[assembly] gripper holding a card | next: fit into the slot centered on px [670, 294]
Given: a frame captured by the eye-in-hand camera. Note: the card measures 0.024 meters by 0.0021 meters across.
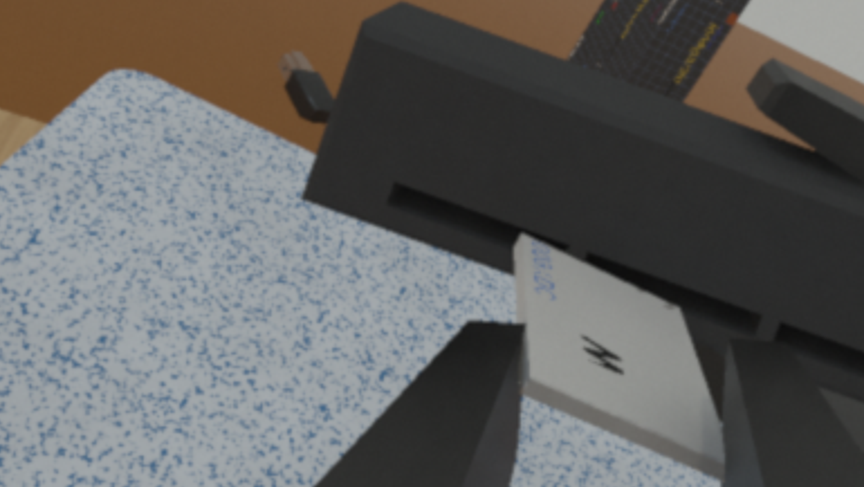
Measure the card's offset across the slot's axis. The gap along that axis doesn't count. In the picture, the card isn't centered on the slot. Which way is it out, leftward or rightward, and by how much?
Leftward, 9.9 mm

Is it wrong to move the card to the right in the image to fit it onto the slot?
No

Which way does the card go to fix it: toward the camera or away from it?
Away from the camera, 3.0 mm.

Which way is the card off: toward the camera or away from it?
Toward the camera, 3.0 mm.

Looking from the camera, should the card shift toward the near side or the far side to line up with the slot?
Far side

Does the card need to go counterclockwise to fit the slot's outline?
Yes

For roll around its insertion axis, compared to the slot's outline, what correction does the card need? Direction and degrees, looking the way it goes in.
Counterclockwise 10°

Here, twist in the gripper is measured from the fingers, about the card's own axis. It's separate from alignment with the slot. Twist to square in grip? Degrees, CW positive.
-26°

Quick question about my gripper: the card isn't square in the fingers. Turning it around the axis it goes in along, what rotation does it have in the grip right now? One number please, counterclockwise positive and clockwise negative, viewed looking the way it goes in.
-26°

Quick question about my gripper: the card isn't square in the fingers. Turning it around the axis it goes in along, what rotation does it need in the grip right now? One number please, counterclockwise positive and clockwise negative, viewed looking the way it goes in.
26°

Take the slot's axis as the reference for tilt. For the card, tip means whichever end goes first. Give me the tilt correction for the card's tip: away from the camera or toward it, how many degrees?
Away from the camera, 3°

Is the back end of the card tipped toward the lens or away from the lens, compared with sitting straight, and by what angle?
Away from the lens, 3°

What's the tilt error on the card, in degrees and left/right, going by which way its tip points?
11° left

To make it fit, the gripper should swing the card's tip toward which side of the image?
Right
